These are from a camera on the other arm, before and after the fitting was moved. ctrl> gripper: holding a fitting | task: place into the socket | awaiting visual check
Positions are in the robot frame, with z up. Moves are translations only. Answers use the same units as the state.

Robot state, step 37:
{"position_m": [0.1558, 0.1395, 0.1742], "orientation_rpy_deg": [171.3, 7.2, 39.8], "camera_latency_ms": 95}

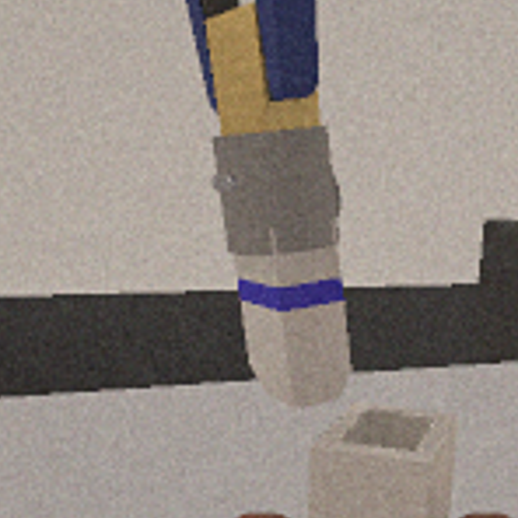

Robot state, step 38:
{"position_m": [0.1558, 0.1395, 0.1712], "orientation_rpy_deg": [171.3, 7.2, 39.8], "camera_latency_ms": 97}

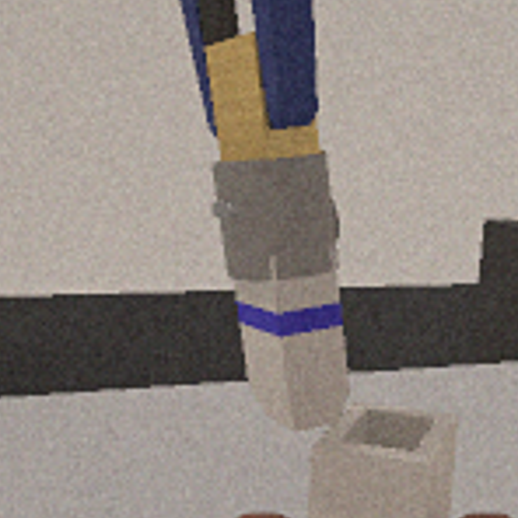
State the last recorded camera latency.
97 ms
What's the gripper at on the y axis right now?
0.1395
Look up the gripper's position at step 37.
[0.1558, 0.1395, 0.1742]
